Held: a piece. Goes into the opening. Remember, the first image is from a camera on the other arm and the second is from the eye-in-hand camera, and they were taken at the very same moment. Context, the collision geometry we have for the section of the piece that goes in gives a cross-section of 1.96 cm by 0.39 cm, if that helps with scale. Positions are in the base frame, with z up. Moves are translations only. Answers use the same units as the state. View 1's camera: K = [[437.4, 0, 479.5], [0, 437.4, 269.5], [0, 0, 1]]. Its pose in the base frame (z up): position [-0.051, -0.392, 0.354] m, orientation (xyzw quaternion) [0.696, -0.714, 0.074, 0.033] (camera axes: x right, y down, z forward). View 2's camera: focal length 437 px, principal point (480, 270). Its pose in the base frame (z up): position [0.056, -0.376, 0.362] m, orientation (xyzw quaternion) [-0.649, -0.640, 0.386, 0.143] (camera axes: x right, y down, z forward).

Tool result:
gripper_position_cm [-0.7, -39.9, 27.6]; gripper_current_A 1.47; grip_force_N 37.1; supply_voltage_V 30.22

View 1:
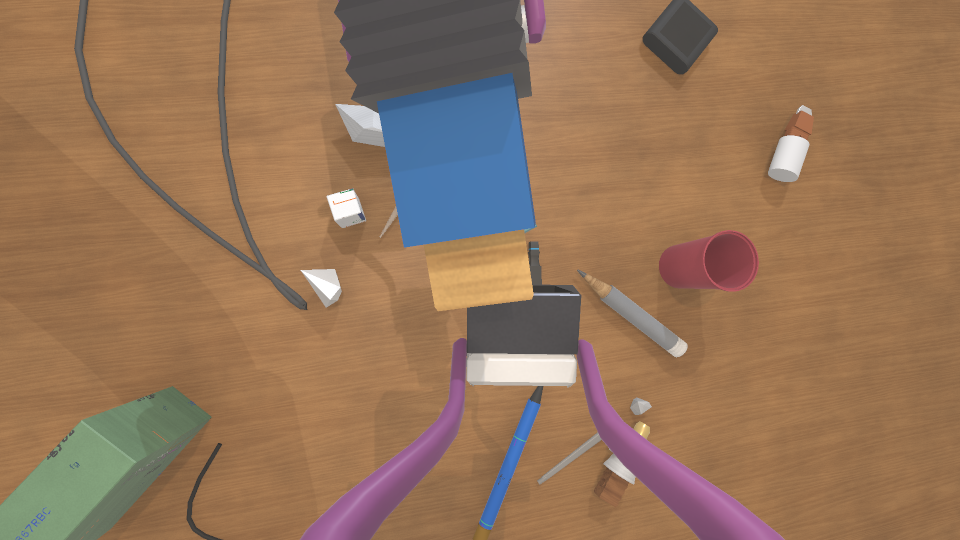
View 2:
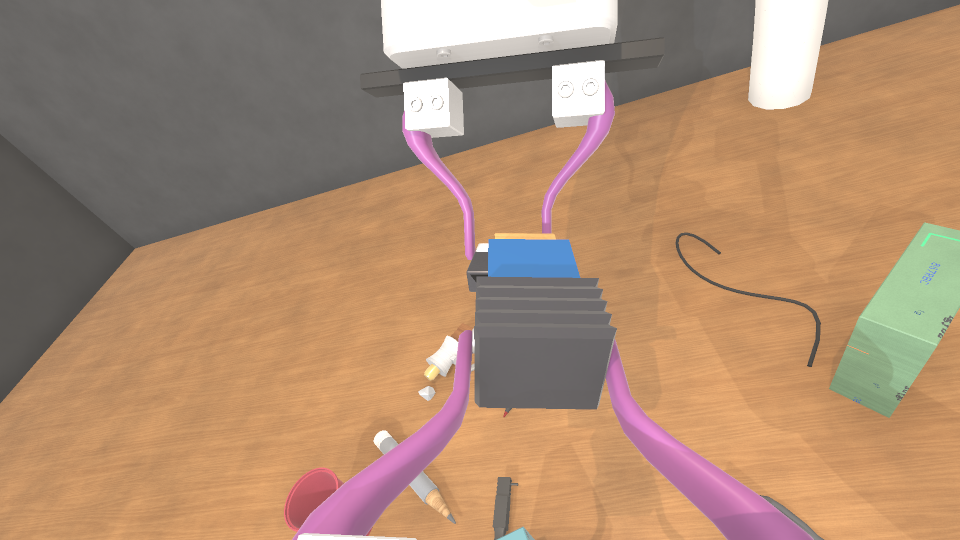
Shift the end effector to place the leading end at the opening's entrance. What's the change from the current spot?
[0.3, -1.2, -1.6]
